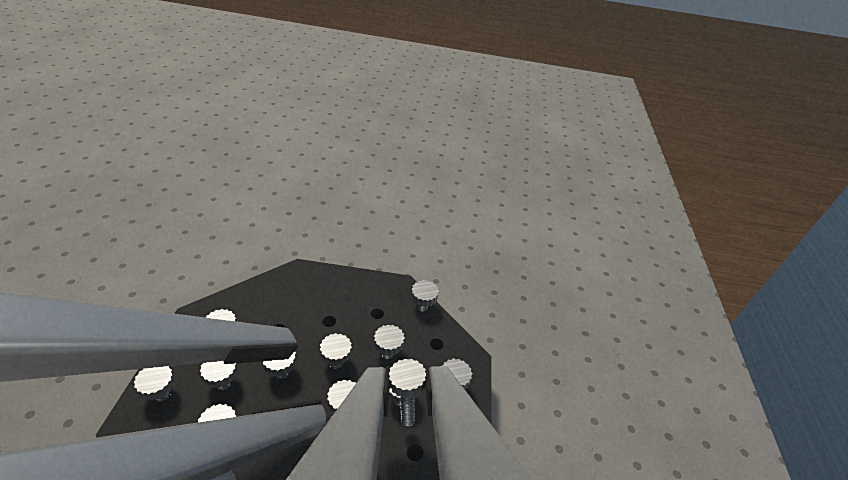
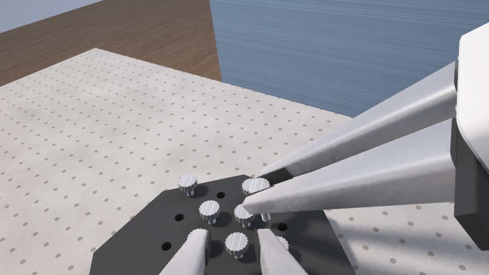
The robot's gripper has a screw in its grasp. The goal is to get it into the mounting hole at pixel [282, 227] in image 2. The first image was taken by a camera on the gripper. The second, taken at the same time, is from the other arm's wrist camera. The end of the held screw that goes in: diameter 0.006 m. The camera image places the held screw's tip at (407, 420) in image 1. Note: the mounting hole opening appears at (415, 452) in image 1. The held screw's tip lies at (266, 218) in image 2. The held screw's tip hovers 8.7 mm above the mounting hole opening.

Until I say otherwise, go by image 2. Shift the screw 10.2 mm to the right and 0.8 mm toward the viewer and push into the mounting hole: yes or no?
No. Swing the screw's upper end 6° to the right and 2° away from the viewer, pivoting on its lower end. Then make that move, and push it straight in.
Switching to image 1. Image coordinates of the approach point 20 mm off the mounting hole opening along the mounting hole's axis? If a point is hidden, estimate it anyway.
(419, 430)
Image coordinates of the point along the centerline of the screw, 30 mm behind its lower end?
(407, 377)
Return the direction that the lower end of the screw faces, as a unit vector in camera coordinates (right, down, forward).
[-0.02, 0.79, 0.62]
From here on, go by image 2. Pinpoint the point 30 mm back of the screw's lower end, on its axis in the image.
(258, 188)
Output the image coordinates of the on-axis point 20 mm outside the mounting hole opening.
(281, 206)
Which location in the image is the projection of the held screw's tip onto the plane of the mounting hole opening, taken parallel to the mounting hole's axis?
(267, 227)
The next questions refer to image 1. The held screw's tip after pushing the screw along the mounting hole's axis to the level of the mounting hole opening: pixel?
(406, 430)
